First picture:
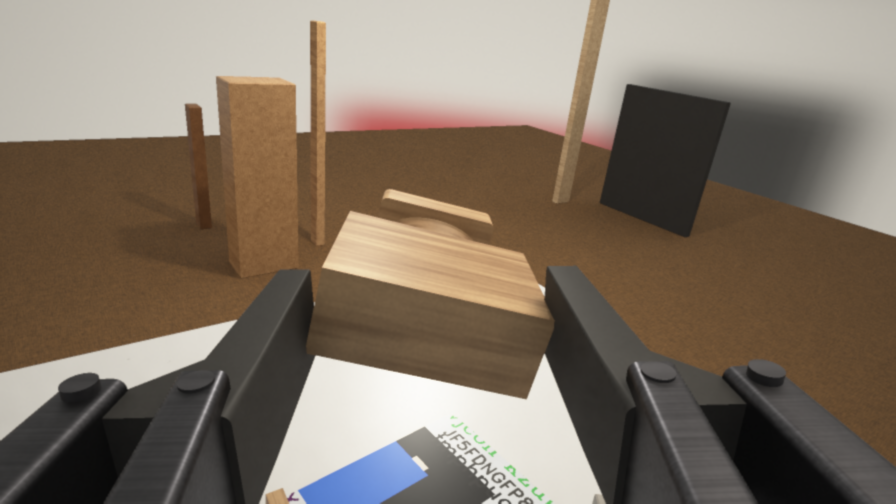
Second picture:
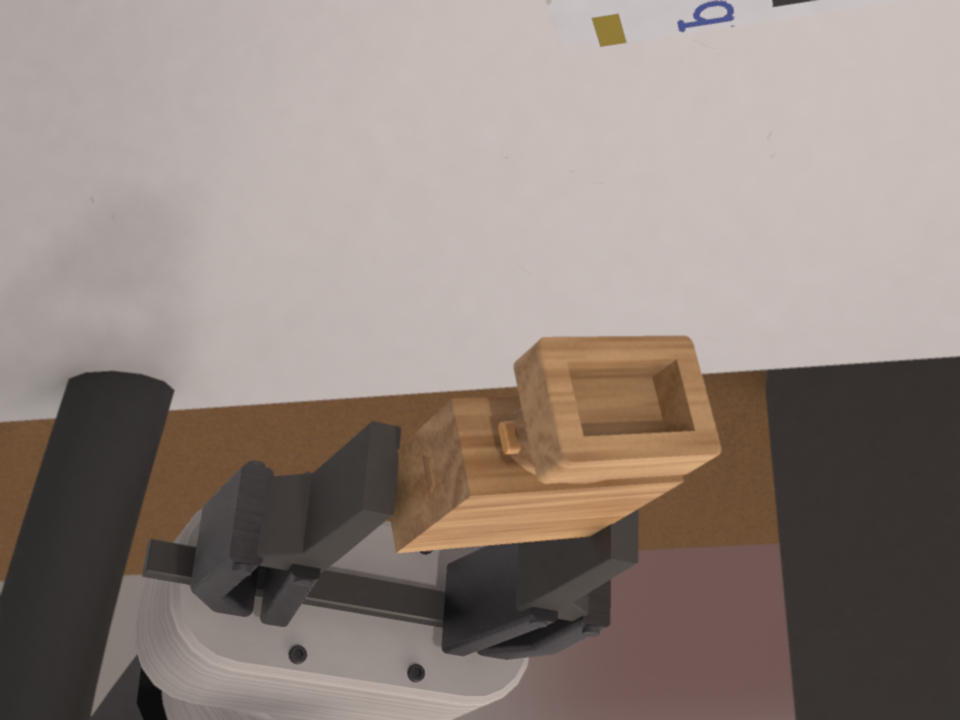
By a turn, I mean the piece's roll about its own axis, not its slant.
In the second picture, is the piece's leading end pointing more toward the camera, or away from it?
Toward
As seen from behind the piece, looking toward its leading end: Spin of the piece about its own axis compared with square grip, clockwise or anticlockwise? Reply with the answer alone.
Clockwise
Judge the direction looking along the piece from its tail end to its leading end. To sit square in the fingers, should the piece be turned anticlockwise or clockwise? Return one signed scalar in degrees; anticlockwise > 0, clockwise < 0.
15.1
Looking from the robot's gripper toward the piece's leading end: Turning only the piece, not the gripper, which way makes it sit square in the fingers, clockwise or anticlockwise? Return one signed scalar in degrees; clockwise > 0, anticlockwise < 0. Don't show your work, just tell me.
-15.1
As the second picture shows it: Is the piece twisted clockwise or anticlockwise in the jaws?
Anticlockwise
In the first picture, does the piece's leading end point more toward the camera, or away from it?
Away
